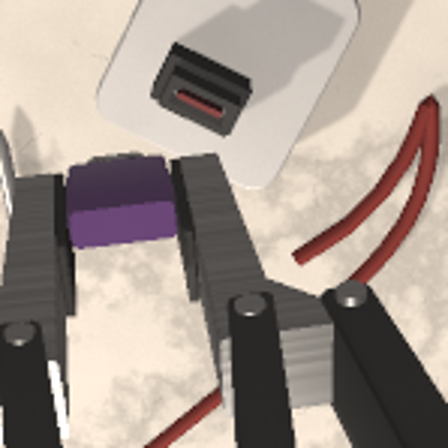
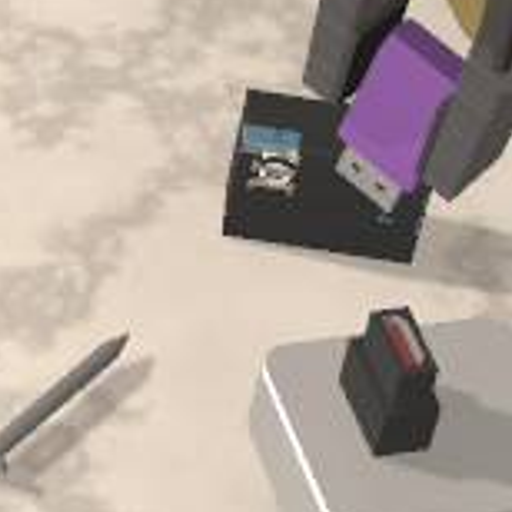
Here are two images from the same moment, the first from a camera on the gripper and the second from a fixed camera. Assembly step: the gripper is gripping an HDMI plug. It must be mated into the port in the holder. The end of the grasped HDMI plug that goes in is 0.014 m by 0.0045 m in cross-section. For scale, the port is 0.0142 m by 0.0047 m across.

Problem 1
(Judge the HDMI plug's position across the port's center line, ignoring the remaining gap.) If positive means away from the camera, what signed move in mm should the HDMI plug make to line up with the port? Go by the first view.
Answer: -6.3 mm

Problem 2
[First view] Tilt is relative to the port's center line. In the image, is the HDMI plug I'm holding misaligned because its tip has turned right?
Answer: No

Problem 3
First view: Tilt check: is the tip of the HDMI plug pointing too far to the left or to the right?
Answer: left

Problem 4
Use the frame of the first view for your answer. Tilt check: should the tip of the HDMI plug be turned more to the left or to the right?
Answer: right

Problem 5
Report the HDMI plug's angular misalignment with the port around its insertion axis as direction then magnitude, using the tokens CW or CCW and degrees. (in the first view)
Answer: CCW 32

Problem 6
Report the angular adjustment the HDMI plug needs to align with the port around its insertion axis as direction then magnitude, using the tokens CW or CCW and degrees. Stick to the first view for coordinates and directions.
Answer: CW 32

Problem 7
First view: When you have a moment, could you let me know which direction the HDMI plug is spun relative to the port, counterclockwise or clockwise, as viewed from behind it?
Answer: Counterclockwise

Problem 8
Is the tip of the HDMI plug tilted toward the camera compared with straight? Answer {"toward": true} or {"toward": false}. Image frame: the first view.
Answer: {"toward": false}

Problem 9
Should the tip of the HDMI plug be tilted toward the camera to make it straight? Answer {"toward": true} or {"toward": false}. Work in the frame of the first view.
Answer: {"toward": true}

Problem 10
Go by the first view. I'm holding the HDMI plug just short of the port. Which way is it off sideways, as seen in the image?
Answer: Left.

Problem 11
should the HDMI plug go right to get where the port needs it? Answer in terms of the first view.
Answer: yes

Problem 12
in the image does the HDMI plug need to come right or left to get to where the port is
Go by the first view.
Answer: right
